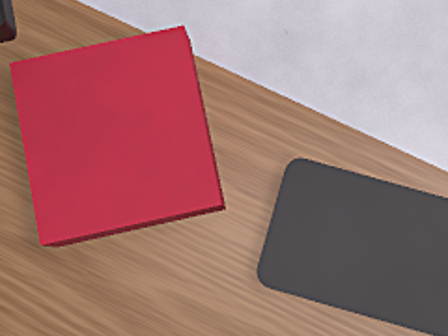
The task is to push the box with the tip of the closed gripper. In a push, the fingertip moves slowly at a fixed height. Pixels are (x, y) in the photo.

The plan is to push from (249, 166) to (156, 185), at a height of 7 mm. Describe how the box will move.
It slides, and turns clockwise by about 20° (seen from above).
